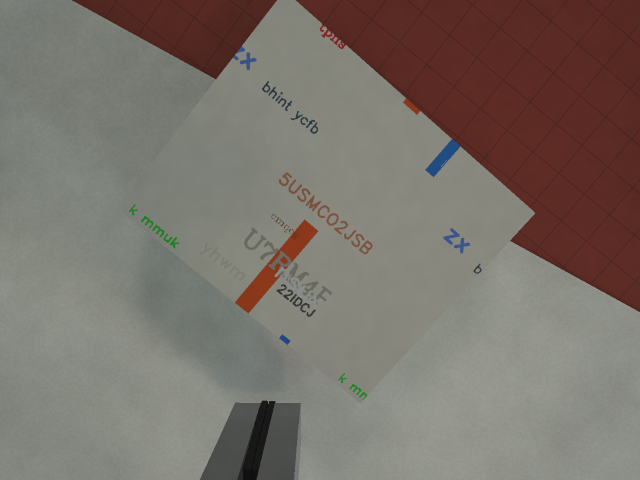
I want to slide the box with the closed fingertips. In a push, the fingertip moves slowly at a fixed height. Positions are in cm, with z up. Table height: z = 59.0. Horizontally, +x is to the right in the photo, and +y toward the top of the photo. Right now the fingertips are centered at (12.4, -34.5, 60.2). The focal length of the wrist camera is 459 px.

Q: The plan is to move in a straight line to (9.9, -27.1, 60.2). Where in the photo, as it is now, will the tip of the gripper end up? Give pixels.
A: (164, 144)

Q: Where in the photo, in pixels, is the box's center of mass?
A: (325, 206)

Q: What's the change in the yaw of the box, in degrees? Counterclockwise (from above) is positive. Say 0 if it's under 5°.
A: -24
